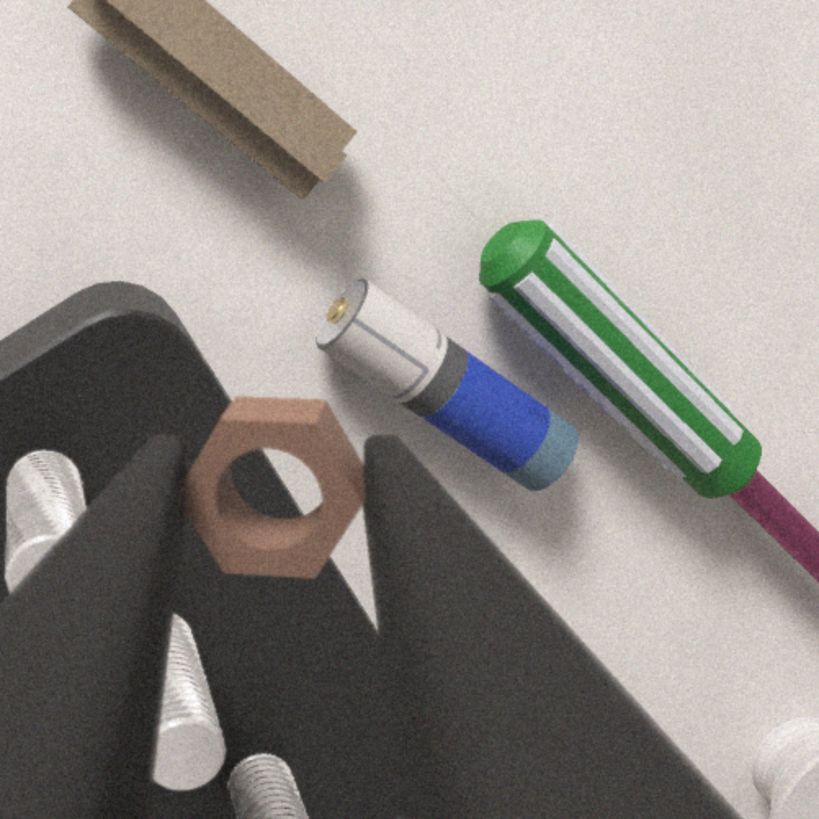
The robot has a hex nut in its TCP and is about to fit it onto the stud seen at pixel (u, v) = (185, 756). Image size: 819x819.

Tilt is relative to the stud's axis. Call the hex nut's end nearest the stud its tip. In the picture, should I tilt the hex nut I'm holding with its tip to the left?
Yes
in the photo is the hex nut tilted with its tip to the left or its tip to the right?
right
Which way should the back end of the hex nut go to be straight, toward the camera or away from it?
Away from the camera, by 6°.
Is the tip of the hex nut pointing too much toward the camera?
No
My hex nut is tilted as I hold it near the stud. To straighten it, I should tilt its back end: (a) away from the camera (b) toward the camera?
a
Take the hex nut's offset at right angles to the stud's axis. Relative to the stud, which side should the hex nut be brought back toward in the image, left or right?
Left
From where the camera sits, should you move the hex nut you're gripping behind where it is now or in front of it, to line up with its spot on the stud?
Behind
